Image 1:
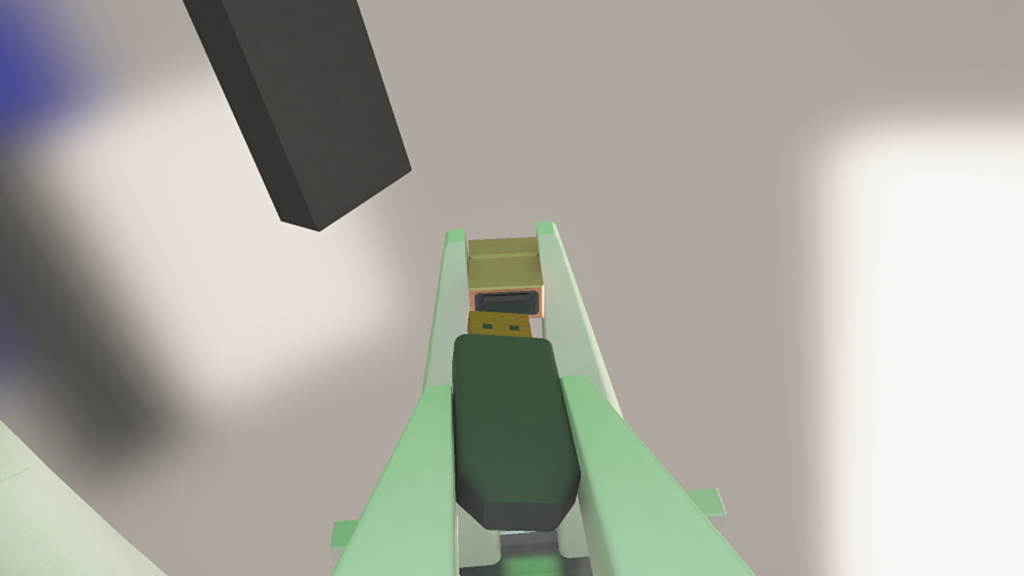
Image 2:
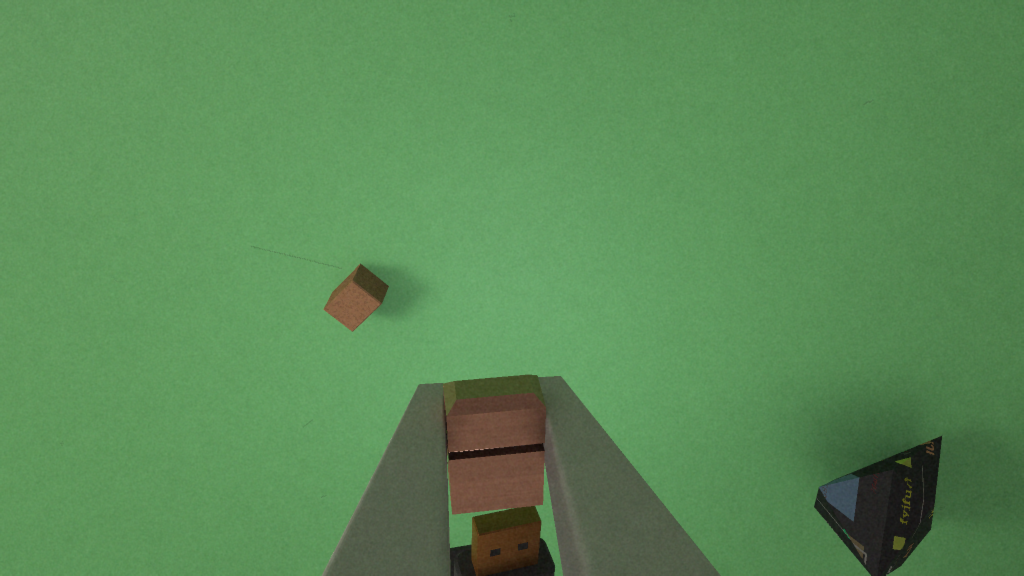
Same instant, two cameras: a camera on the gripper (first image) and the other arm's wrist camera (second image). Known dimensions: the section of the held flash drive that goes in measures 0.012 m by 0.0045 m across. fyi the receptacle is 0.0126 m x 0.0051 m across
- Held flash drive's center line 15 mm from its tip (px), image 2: [504, 571]
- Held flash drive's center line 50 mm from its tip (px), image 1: [520, 502]
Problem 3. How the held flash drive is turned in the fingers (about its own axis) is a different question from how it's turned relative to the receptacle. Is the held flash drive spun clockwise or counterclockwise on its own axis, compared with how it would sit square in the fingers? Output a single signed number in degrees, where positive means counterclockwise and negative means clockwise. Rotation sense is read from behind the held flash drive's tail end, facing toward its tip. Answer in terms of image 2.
-9
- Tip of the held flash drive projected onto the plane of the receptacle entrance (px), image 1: [496, 301]
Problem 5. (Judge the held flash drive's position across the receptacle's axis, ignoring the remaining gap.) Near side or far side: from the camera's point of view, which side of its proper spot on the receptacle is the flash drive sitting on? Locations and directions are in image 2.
Far side
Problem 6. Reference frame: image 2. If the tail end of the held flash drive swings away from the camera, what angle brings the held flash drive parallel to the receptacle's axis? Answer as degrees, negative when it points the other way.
-1
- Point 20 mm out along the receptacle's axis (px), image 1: [511, 360]
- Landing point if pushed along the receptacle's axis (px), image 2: [506, 489]
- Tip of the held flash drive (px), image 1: [497, 321]
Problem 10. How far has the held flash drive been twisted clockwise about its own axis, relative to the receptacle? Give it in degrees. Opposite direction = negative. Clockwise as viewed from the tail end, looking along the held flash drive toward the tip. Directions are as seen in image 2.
9
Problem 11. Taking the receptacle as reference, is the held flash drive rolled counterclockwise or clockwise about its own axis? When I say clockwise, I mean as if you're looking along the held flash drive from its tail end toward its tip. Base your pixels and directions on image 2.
Clockwise
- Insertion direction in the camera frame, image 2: [0.00, -0.85, -0.53]
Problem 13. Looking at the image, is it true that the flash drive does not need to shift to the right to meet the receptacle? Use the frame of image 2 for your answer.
Yes
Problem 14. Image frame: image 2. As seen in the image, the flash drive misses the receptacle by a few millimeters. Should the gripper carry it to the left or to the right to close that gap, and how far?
To the left, 2 mm
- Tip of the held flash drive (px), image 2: [506, 518]
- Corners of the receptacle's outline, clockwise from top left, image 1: [476, 295], [536, 292], [537, 312], [477, 315]
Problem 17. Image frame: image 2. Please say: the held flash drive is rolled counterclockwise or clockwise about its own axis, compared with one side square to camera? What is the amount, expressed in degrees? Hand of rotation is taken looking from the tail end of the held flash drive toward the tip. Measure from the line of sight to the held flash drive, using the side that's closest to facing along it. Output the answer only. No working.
Clockwise, 19°
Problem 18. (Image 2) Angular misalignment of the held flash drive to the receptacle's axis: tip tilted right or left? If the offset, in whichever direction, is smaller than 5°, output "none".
none
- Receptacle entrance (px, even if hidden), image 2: [495, 493]
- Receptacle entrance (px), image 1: [506, 304]
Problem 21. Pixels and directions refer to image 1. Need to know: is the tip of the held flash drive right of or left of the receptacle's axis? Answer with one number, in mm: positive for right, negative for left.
-2
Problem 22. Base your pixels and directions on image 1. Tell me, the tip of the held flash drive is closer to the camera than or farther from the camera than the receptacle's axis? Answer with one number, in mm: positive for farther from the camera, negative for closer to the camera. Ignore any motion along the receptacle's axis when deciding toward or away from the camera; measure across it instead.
-1
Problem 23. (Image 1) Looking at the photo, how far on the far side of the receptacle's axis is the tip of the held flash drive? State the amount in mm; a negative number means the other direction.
-1
